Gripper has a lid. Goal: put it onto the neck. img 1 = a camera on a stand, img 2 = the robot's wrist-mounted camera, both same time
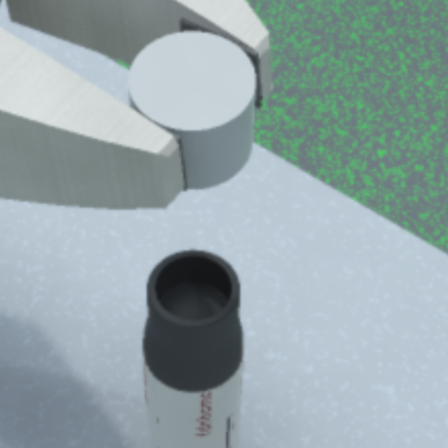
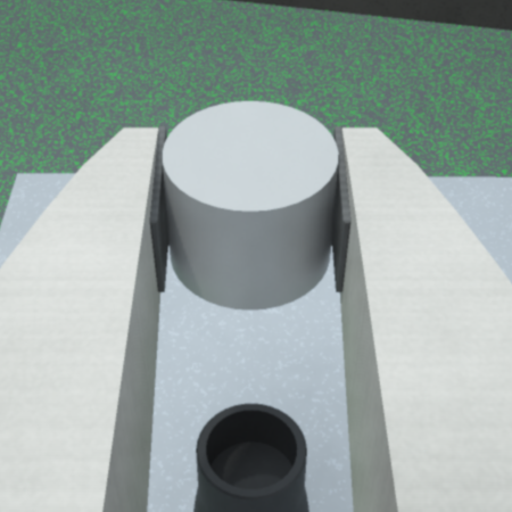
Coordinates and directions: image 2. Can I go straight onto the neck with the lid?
Not yet. Shift the lid 0.8 mm away from the viewer. Then guide it straight on.
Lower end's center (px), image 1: (191, 141)
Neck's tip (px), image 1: (193, 287)
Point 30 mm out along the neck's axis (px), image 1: (193, 221)
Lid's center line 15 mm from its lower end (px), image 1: (191, 100)
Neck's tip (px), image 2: (251, 448)
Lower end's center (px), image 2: (250, 250)
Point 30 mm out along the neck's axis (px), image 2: (251, 360)
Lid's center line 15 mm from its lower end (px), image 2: (250, 186)
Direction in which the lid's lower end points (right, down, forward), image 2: [0.00, 0.77, 0.64]
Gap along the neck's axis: 61.1 mm
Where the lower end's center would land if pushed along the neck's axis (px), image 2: (250, 451)
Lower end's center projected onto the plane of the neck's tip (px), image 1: (191, 285)
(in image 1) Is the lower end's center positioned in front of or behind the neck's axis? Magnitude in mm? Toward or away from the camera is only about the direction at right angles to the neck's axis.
Behind, 0.7 mm
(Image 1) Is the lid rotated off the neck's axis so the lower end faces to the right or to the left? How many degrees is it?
0°
